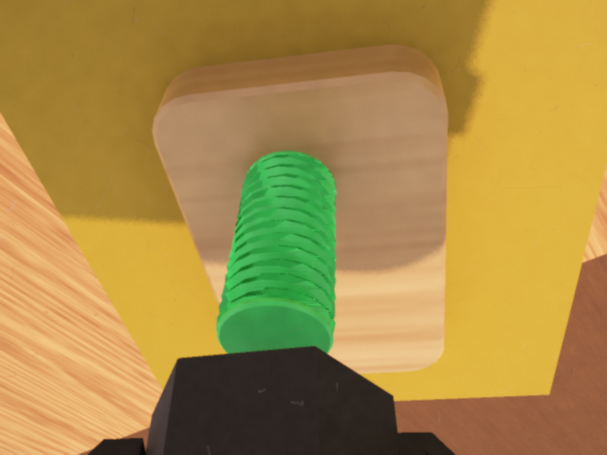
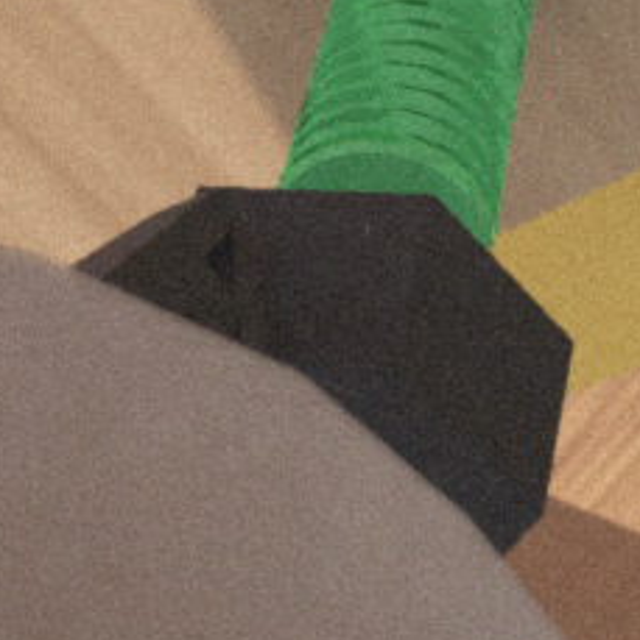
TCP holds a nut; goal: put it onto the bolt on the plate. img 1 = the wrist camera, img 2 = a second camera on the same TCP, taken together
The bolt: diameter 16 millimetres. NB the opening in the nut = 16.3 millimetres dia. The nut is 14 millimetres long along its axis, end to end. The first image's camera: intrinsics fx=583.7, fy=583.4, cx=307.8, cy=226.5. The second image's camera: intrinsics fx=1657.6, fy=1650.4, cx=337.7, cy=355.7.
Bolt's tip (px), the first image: (274, 340)
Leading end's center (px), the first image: (270, 403)
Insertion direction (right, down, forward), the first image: [0.04, -0.68, 0.73]
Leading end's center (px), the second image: (350, 324)
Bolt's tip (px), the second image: (380, 234)
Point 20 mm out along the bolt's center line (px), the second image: (329, 452)
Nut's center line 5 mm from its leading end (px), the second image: (333, 383)
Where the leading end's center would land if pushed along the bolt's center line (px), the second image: (371, 238)
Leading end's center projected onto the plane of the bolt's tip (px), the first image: (275, 344)

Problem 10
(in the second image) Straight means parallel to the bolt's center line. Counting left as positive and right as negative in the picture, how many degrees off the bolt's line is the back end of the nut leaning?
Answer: 2°

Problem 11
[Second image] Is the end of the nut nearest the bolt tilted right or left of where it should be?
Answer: right

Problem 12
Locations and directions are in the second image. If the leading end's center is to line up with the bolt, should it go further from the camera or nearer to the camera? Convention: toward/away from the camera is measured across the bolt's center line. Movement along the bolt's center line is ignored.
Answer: Nearer

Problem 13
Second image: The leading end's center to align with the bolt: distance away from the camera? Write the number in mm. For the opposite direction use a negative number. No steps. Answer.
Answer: -0.6

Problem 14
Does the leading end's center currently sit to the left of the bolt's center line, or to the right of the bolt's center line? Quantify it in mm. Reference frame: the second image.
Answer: Left, 0.6 mm

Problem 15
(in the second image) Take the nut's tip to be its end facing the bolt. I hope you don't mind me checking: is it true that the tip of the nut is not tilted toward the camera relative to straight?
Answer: No

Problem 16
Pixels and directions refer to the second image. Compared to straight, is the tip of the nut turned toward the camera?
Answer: Yes

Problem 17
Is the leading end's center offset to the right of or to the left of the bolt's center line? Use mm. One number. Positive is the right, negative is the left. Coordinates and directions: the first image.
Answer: 0.2

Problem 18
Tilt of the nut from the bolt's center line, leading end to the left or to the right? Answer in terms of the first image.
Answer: Left

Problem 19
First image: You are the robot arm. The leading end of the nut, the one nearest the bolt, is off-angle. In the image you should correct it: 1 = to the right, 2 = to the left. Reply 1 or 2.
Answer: 1
